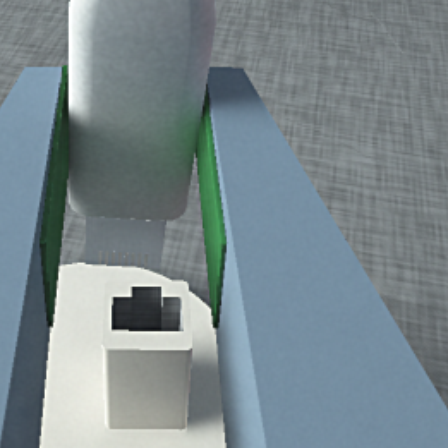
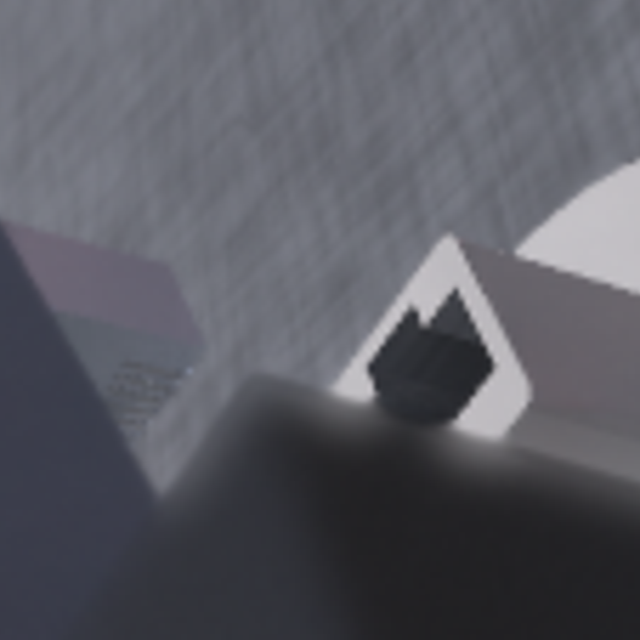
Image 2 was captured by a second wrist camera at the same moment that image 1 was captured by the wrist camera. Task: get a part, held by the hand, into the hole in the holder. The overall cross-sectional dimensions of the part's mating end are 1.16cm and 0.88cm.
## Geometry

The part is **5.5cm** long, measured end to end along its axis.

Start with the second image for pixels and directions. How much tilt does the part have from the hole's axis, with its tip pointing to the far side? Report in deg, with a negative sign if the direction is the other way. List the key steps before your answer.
If it were straight, the part would be seen about 65° from end-on
It's seen about 57° from end-on
Its back end leans 65 - 57 = 8° to the near side, so its tip points to the far side
=> 8
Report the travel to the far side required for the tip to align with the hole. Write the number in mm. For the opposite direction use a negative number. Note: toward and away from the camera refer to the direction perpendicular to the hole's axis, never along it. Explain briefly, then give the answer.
The second image: tip at x=137, y=378, hole at x=418, y=401
The first image: tip at x=123, y=249, hole at x=147, y=313
Let g be the gap along the axis, d the offset away from the second image's camera, and s the offset downward in the second image
s ≈ 3.1 mm
In the second image it looks 14.3 mm out along the axis: 0.85 g + 0.53 d - 0.01 s = 14.3
In the first image it looks -3.9 mm across the axis (right is positive): -0.61 d - 0.79 s = -3.9
Solving: g = 15.4 mm, d = 2.4 mm
=> -2.4
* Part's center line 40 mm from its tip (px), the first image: x=138, y=58
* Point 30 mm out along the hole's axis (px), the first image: x=149, y=181
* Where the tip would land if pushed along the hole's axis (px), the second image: x=380, y=448
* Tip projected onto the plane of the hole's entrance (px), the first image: x=123, y=313
